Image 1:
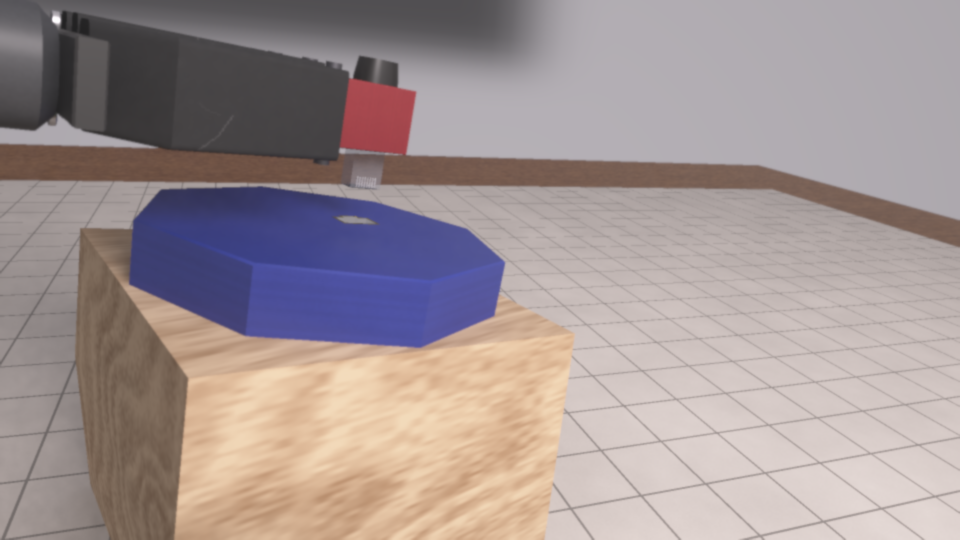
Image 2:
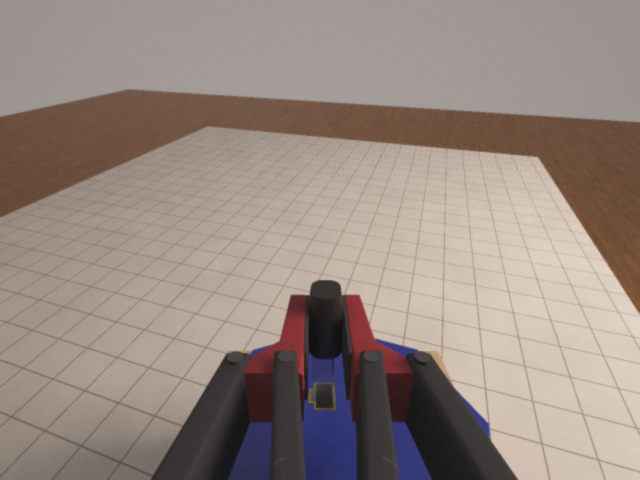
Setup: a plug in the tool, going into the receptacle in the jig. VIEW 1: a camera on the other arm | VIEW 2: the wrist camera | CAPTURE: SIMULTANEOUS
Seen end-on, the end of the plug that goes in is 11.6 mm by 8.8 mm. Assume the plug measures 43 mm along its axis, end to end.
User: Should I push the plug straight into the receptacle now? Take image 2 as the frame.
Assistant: Yes. It's lined up and straight, so slide it straight in.
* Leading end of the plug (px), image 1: x=360, y=186
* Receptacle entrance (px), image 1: x=356, y=220
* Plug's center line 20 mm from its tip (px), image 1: x=368, y=128
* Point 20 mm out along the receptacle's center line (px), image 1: x=364, y=164
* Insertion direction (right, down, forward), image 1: [-0.19, 0.95, 0.24]
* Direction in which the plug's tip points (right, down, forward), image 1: [-0.19, 0.95, 0.24]
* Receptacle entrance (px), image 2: x=324, y=395
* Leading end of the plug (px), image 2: x=324, y=375
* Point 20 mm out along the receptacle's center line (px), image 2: x=325, y=360
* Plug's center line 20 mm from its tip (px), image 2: x=325, y=337
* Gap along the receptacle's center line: 12.0 mm
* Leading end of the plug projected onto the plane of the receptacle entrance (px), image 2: x=324, y=396
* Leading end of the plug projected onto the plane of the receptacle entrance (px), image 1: x=355, y=220
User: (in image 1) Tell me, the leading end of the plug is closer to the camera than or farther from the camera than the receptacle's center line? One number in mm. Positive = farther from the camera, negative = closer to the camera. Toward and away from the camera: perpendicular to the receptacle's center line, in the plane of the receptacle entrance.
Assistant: -0.1
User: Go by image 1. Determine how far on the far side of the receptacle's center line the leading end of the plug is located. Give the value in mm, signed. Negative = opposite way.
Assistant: -0.1
